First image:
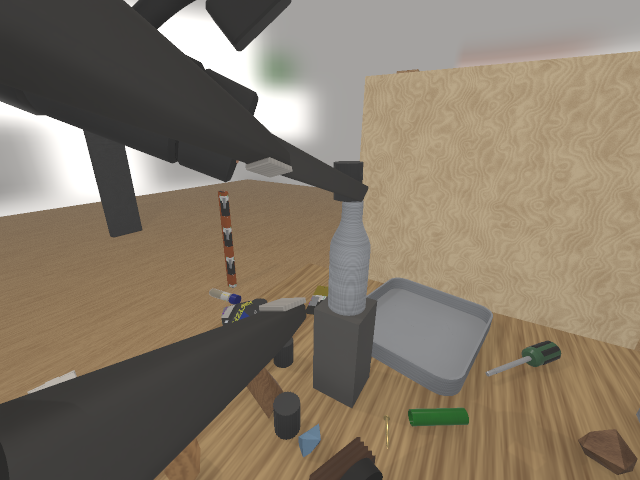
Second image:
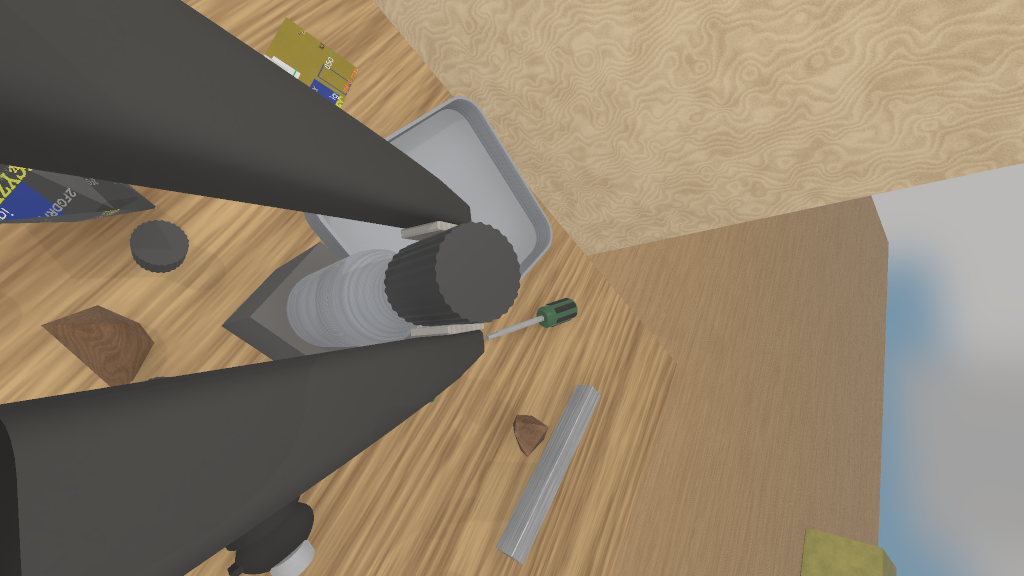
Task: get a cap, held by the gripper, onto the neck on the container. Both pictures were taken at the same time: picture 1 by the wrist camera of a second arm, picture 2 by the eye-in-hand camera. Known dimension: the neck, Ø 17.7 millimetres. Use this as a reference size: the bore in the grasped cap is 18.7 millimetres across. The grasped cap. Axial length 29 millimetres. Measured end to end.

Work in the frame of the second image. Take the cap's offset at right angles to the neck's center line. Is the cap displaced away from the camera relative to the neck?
No
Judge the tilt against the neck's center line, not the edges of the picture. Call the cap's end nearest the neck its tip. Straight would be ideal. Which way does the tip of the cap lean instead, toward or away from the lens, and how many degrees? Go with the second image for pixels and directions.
Away from the lens, 2°
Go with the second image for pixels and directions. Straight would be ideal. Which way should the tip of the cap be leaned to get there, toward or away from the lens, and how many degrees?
Toward the lens, 2°
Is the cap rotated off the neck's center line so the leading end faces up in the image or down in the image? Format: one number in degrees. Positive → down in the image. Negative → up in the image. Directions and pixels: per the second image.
0
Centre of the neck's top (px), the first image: [353, 200]
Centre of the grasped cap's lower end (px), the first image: [347, 198]
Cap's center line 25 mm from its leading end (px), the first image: [348, 167]
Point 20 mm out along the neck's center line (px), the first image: [354, 175]
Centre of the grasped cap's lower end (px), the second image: [424, 284]
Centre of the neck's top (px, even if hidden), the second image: [436, 284]
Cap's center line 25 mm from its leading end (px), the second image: [471, 274]
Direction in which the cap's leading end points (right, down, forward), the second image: [-0.61, 0.09, 0.79]
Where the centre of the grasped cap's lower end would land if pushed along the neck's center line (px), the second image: [421, 285]
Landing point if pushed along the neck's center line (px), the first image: [347, 200]
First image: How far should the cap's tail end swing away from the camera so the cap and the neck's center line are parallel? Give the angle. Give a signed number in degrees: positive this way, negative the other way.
+1
